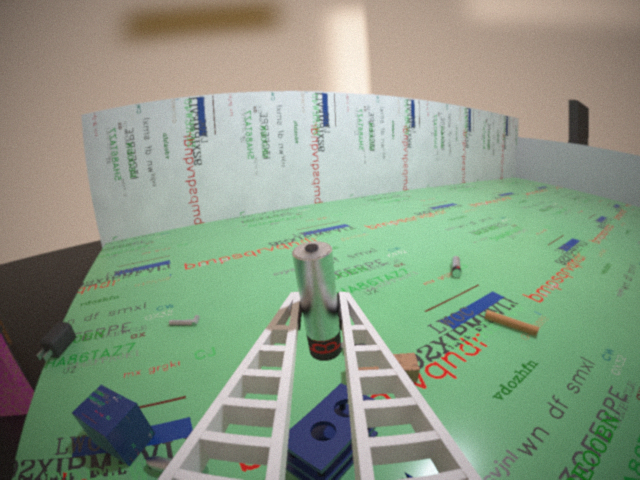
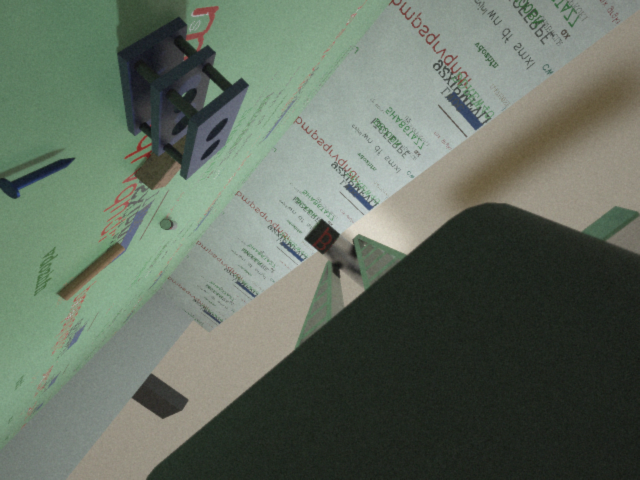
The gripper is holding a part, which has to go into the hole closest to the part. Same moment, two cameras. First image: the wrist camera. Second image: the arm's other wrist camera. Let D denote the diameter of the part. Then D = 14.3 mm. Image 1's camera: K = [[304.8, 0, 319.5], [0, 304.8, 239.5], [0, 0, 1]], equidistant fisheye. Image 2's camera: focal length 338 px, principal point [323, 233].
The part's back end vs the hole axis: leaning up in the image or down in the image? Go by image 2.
Up

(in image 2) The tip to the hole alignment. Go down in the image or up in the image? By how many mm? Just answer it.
Up, 4.2 mm

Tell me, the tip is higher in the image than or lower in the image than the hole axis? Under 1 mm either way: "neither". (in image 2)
Lower

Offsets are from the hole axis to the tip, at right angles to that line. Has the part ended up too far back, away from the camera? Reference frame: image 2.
No

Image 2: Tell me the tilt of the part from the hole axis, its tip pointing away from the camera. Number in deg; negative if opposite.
6

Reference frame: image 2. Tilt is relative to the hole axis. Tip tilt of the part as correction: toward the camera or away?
As correction, the tip should be tilted 6° toward the camera.
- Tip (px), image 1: [325, 349]
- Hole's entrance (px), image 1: [323, 430]
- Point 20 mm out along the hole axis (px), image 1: [321, 410]
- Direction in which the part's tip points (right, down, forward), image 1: [0.11, 0.90, 0.42]
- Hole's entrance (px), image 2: [217, 129]
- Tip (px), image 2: [312, 228]
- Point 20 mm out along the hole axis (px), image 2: [248, 159]
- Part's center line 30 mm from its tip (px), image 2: [356, 265]
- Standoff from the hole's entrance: 66.9 mm
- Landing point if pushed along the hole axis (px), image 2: [210, 135]
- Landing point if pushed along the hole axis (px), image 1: [329, 434]

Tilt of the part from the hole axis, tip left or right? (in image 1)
Right
